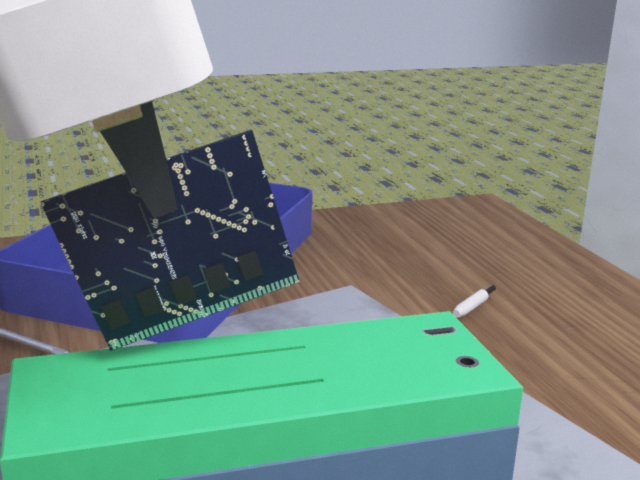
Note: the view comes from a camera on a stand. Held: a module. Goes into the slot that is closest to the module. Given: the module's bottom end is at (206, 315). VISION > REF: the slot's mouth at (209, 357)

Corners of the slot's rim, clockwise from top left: (110, 367), (301, 345), (303, 348), (110, 370)
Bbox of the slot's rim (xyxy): [110, 345, 303, 370]
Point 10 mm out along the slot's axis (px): (209, 336)
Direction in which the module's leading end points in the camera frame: [0.24, 0.84, 0.48]
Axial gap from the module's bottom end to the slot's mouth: 18.4 mm
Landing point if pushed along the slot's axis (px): (207, 354)
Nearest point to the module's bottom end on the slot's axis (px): (208, 318)
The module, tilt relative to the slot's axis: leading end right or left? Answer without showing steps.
Right
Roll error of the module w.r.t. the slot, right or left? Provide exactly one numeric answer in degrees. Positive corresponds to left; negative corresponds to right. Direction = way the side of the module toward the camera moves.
1
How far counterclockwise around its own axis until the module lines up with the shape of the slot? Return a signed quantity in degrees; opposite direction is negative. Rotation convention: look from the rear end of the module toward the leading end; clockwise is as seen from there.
1
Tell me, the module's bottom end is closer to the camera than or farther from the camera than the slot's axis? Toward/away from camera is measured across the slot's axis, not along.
Farther
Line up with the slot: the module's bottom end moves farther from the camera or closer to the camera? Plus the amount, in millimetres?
2.6 mm closer
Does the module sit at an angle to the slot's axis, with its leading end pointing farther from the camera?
Yes
